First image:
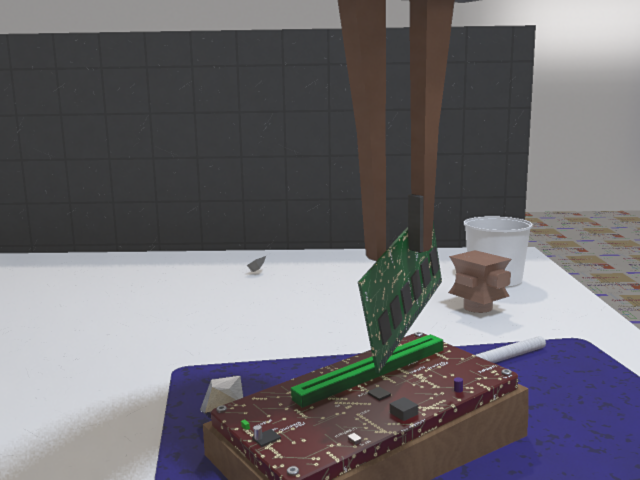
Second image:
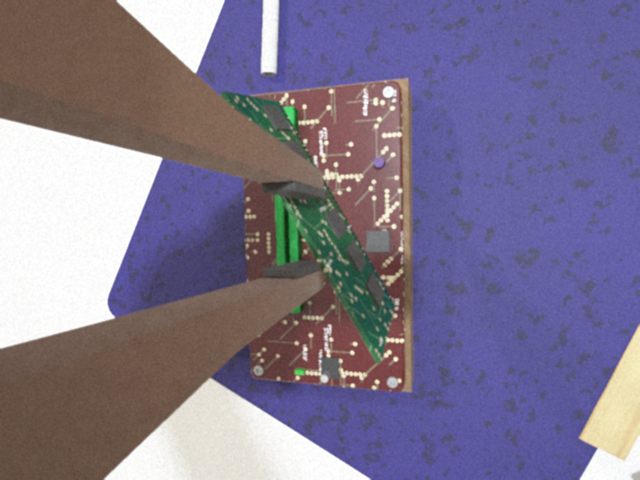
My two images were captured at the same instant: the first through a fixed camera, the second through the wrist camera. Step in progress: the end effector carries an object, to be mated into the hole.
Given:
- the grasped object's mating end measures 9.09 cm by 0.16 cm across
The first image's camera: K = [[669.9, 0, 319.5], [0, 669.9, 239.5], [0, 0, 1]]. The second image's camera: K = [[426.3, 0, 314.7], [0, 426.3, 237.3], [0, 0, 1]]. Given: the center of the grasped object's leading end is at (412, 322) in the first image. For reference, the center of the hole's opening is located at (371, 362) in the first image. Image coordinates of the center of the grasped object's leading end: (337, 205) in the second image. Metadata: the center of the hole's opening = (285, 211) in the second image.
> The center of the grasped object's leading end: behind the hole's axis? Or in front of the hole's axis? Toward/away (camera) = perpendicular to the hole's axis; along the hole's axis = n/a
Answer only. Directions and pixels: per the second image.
in front
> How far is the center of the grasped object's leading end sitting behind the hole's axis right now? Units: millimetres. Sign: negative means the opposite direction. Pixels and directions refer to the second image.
-34
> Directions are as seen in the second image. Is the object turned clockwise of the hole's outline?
No.
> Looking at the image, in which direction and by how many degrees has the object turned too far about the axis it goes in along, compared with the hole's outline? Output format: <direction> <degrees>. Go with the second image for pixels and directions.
counterclockwise 27.0
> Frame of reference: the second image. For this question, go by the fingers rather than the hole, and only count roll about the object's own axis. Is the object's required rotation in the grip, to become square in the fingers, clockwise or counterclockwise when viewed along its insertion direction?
Clockwise
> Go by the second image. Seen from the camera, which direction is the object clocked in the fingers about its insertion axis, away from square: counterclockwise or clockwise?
counterclockwise
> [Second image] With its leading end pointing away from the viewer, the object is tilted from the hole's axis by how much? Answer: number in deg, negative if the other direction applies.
0.5
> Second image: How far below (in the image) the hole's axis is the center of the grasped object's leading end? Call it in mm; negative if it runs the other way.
-2
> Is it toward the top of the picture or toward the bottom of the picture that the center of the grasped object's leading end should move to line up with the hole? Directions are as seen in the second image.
down
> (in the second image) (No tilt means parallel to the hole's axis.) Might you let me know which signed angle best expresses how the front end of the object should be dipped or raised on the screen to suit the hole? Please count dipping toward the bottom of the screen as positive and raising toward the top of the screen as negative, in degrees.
+9.2°
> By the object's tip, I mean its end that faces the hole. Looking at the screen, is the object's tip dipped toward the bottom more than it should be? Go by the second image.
No
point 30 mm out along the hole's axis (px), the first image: (368, 312)
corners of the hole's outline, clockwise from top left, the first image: (303, 387), (428, 338), (431, 339), (306, 388)
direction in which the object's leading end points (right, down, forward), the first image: [0.20, 0.91, 0.36]
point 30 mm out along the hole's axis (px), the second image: (261, 212)
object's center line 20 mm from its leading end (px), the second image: (324, 214)
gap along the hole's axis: 33 mm
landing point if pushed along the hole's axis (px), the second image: (353, 205)
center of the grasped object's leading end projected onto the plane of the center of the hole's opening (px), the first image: (414, 382)
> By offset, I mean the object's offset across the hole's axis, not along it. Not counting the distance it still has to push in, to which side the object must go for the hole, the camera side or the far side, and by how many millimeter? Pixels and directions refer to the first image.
To the far side, 25 mm.
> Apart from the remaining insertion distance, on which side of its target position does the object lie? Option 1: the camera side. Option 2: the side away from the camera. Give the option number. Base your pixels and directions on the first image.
1
